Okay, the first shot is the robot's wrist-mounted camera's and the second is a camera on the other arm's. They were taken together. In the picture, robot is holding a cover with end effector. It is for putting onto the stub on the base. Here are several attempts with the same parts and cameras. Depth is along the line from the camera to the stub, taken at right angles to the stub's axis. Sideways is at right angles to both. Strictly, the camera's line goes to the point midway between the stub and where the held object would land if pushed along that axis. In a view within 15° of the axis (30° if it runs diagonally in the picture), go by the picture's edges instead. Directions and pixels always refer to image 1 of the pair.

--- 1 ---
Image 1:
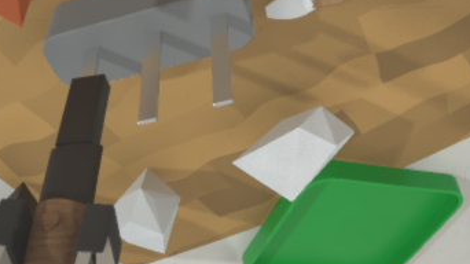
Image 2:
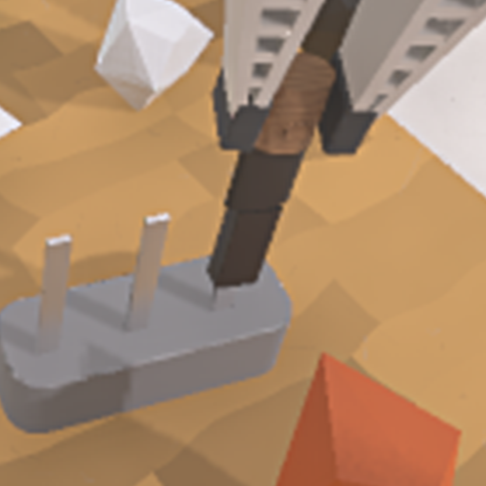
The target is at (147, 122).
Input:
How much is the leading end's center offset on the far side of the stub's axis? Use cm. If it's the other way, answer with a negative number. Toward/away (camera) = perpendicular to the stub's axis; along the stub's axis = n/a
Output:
-1.66
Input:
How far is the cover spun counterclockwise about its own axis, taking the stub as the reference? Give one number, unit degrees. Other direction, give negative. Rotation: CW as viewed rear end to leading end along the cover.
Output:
-5
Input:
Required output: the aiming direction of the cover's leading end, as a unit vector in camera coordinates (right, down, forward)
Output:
[-0.02, -0.58, 0.81]

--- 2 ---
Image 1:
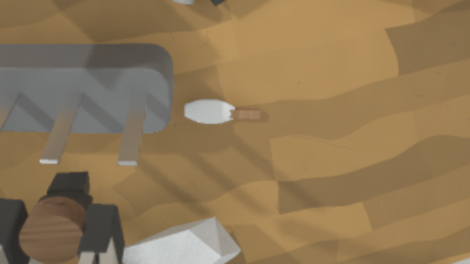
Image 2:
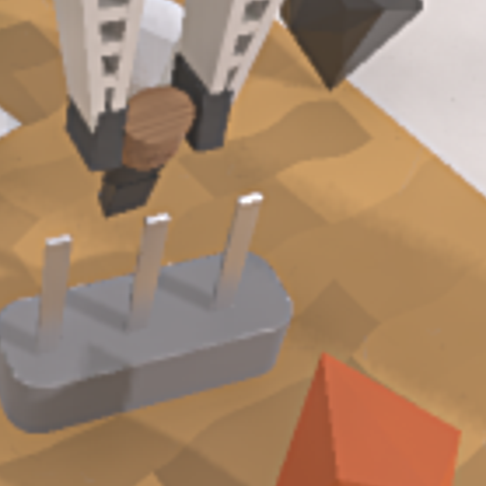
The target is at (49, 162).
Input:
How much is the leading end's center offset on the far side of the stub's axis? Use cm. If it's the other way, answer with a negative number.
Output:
0.20
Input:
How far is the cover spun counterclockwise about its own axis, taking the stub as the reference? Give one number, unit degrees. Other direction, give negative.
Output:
1
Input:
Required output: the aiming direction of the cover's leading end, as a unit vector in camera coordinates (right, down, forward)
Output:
[-0.18, 0.11, 0.98]

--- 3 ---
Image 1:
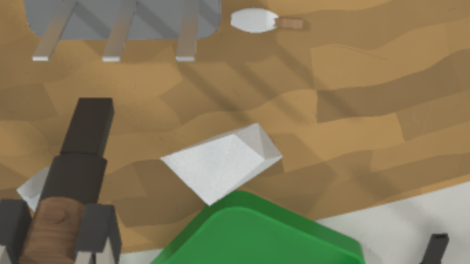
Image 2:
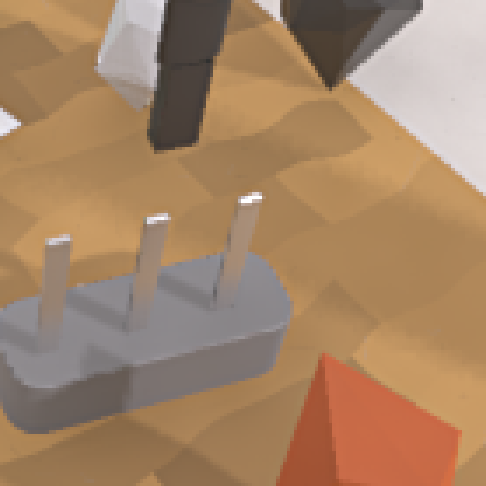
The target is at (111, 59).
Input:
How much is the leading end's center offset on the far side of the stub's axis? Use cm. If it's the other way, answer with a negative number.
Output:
0.00
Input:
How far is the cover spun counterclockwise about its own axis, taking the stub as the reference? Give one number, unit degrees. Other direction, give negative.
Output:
0
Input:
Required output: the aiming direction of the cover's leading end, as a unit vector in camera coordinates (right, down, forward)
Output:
[-0.01, -0.42, 0.91]
